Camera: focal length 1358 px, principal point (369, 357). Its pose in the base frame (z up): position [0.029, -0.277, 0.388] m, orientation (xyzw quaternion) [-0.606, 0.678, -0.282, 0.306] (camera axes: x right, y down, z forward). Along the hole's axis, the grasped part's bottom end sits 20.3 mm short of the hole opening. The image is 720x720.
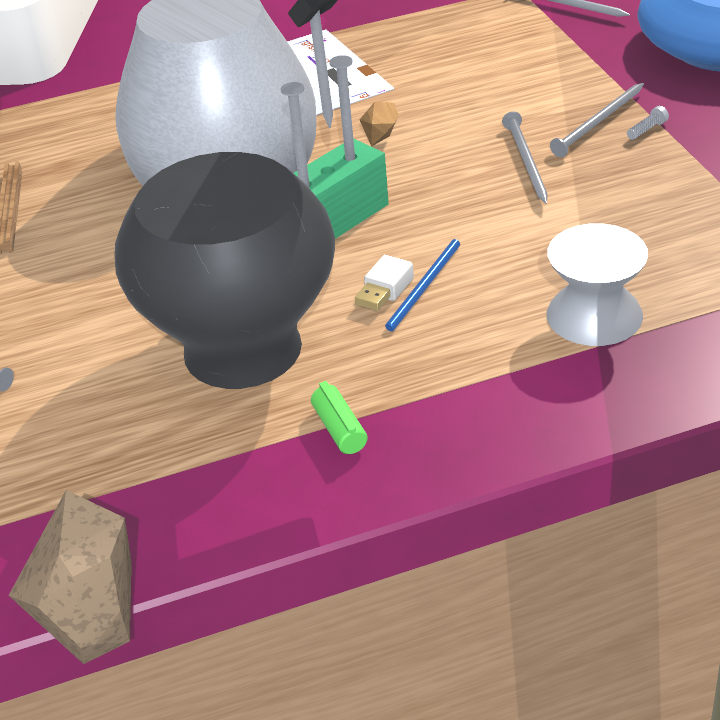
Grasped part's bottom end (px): (329, 128)
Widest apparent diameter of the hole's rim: 15 px
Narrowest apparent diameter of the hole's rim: 8 px
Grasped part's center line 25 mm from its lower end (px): (323, 81)
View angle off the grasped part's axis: 59.2°
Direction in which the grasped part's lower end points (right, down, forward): [0.10, 0.75, 0.65]
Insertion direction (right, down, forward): [0.07, 0.75, 0.65]
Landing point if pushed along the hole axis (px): (333, 164)
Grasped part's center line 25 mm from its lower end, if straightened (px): (324, 81)
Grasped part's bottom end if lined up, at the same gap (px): (323, 134)
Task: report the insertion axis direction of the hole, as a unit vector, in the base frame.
[0.00, 0.00, -1.00]
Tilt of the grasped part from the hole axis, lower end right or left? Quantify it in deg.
1.5° right
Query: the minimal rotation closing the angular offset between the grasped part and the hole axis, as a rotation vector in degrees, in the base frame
[1, 0, 0]
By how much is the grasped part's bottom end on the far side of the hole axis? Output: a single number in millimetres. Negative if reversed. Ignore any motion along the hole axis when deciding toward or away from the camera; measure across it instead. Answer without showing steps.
5.0
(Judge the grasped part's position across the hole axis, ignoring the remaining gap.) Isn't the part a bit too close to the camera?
No
